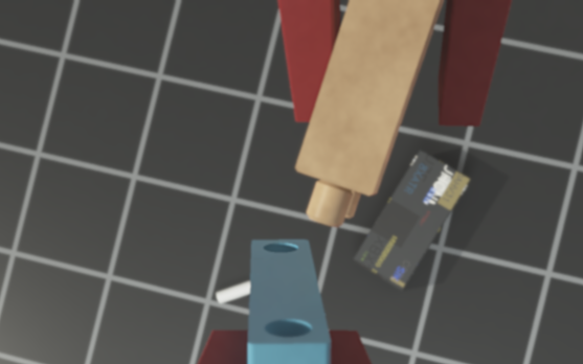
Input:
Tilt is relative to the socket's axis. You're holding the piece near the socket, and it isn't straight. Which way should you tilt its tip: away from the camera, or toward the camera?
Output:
away
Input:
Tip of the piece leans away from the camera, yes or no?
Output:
No
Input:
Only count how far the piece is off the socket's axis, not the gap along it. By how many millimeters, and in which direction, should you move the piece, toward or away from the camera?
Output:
15.4 mm toward the camera
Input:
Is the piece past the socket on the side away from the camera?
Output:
Yes
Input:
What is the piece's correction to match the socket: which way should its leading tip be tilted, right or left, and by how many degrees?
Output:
Right, 18 degrees
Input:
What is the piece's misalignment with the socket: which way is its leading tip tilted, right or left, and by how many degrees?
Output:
Left, 18 degrees
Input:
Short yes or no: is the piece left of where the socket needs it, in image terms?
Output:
No
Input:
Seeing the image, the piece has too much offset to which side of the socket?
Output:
The right
